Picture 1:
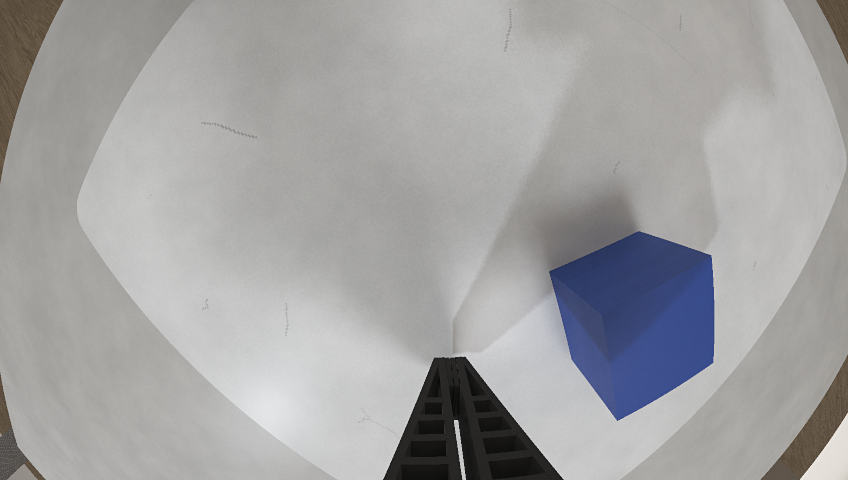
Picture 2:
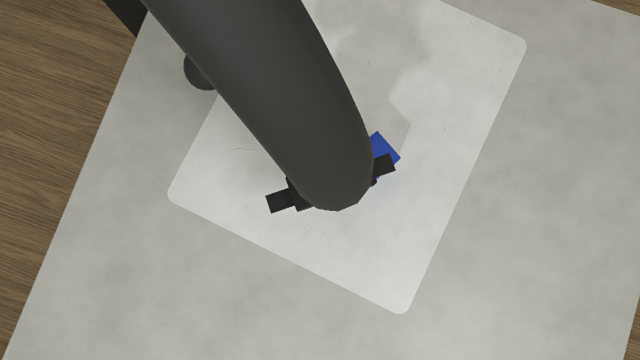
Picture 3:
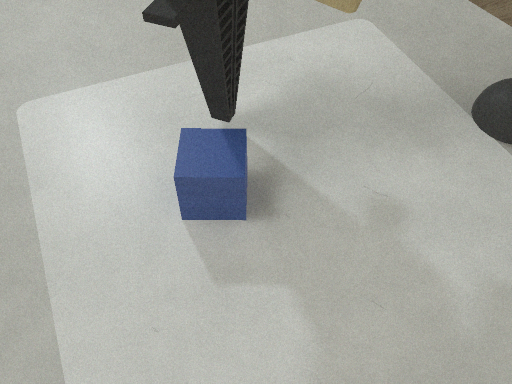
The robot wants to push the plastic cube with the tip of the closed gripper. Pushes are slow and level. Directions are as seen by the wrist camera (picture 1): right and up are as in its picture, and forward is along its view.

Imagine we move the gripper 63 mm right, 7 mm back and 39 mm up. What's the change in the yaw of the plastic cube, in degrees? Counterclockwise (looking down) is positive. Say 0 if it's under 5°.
-40

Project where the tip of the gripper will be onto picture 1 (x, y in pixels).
[618, 269]

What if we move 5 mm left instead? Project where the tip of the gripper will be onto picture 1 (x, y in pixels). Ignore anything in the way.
[436, 374]
